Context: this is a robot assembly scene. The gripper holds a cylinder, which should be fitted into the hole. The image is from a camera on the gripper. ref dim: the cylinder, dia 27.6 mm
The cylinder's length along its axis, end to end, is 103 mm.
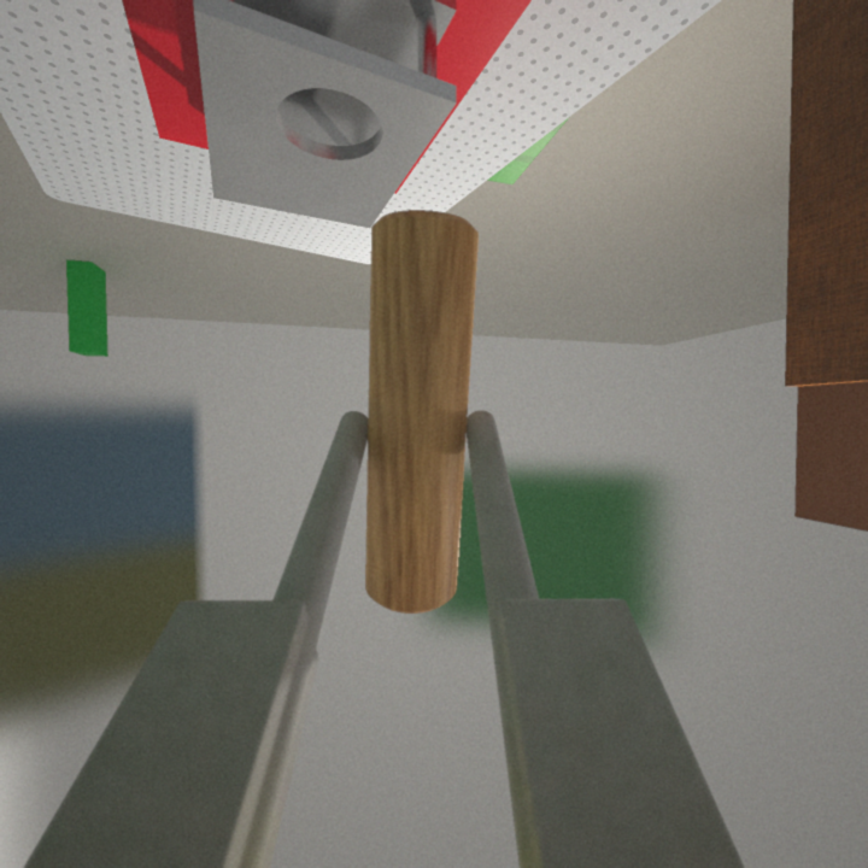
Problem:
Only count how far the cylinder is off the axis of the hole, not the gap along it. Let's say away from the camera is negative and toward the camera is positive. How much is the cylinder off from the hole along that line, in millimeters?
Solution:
+10 mm
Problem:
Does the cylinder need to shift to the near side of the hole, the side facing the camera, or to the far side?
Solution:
far
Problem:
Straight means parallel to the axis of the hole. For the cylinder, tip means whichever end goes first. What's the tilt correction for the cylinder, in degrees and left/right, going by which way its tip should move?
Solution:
2° left
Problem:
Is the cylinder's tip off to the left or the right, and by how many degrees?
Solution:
The right, 2°
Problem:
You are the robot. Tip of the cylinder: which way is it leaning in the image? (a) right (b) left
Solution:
a
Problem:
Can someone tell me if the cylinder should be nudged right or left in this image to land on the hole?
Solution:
It should be nudged left.
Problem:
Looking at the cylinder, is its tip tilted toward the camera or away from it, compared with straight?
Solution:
toward
